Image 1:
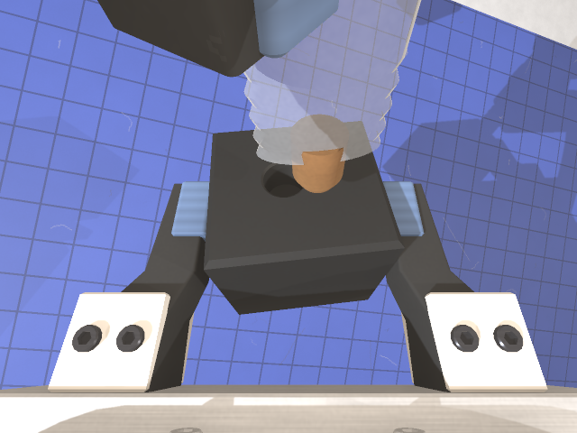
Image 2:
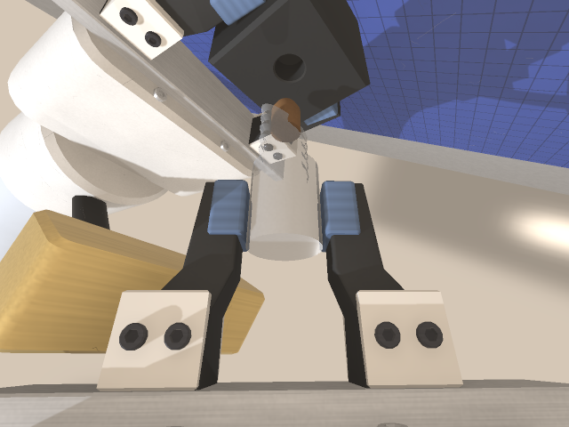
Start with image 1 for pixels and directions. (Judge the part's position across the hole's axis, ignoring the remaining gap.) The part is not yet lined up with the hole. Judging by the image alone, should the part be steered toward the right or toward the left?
Toward the left
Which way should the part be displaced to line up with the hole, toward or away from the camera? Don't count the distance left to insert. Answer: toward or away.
away
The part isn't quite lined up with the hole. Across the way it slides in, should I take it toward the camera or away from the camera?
away
